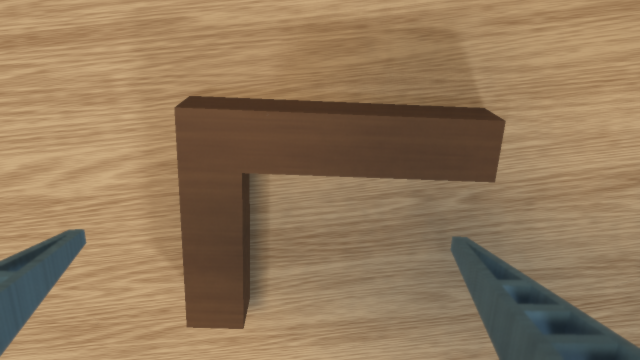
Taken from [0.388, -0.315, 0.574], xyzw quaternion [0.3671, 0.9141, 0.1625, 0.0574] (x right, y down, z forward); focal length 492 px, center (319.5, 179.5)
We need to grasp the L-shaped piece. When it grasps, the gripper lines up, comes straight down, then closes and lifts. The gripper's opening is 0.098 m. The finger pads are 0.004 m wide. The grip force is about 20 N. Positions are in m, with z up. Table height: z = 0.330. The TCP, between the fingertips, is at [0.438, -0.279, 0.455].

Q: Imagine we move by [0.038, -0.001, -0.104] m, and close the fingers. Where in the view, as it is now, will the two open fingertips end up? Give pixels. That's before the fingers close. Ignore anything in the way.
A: [129, 186] and [332, 191]

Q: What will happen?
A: It's held firmly, and lifts cleanly.
